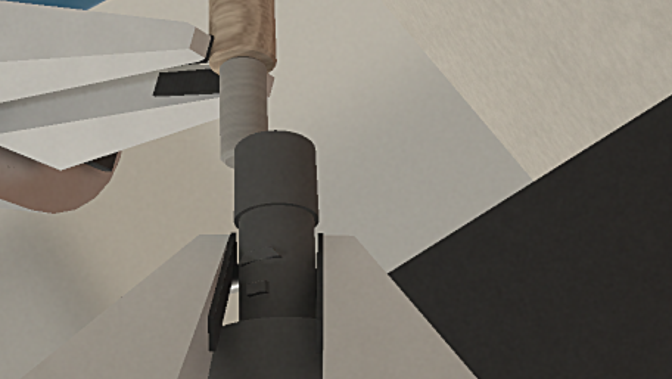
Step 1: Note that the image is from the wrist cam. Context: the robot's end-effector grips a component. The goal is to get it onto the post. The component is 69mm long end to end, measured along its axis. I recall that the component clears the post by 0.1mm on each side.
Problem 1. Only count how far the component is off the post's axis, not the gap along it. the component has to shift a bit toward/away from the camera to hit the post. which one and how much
away, 7.5 mm
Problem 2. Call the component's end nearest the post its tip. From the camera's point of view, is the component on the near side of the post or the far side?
The near side.
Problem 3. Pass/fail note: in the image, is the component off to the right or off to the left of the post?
Off to the right
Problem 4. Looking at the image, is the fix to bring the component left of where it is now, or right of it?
The fix is to bring it left.
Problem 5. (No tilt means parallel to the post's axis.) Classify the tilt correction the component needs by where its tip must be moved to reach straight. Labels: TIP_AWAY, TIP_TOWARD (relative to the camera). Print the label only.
TIP_TOWARD
